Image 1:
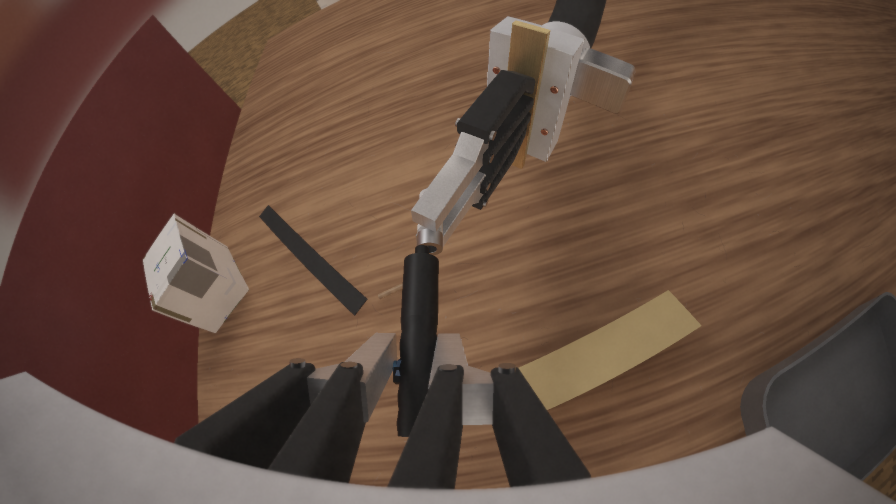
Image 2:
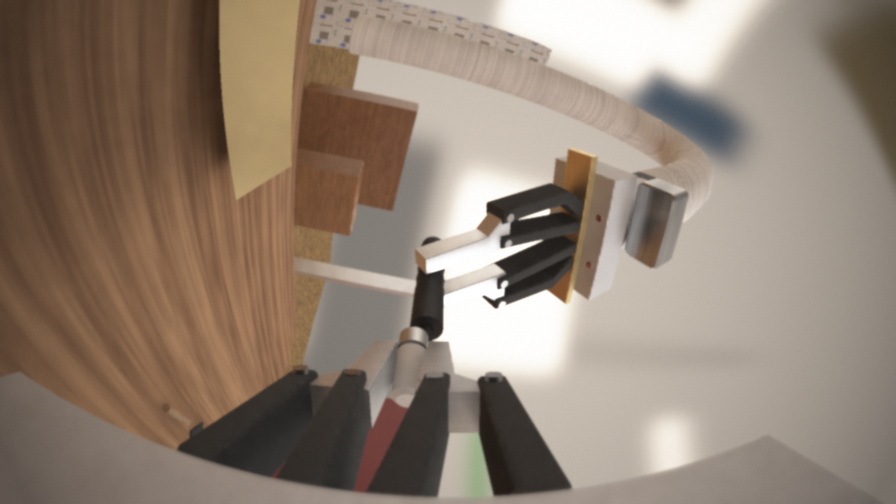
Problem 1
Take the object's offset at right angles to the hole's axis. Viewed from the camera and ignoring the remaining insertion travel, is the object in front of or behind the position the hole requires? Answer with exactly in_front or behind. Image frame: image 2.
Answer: behind
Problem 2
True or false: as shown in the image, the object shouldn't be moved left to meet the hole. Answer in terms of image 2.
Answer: False
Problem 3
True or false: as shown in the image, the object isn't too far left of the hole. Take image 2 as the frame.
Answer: True
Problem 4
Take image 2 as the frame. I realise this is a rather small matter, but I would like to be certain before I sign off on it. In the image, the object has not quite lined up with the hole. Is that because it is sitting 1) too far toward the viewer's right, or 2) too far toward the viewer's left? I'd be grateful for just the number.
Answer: 1
